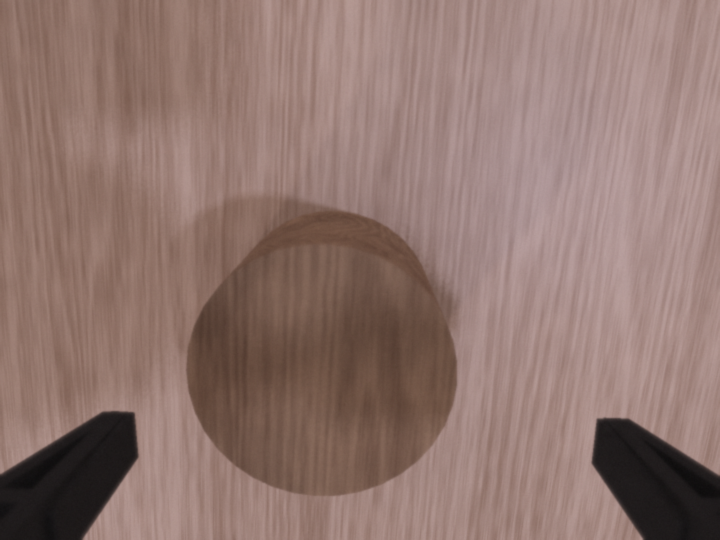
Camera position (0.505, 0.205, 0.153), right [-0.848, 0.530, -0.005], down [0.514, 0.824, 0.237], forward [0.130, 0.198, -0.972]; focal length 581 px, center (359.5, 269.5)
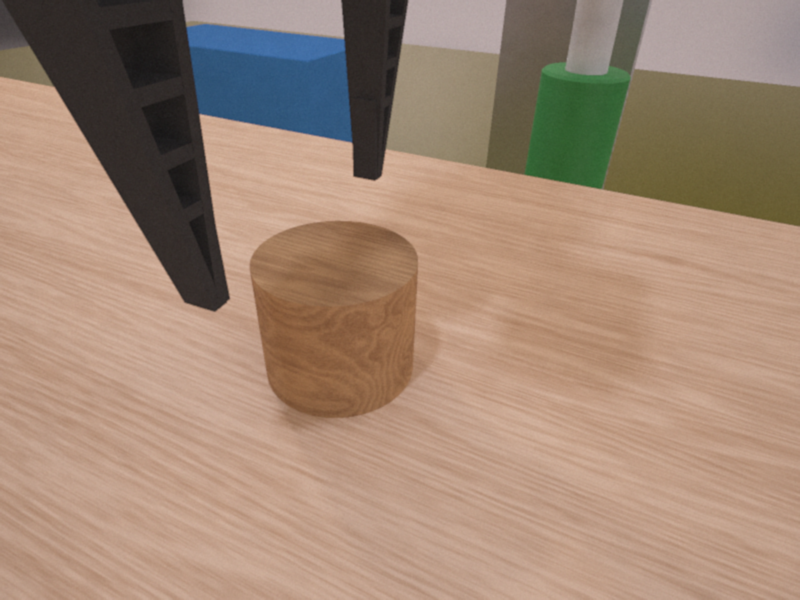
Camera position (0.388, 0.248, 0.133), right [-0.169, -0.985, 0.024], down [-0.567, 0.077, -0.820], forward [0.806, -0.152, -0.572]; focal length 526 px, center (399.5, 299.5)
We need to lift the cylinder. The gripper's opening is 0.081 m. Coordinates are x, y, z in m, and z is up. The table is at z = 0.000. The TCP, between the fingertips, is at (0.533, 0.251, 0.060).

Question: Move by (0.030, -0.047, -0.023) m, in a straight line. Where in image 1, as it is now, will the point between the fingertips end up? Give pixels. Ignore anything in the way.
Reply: (119, 275)

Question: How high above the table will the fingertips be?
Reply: 0.037 m

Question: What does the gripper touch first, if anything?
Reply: The cylinder

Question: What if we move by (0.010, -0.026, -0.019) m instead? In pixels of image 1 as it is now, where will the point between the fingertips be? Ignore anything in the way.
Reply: (256, 315)

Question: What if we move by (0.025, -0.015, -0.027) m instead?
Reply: (233, 378)

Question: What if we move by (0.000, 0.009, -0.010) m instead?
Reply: (388, 446)
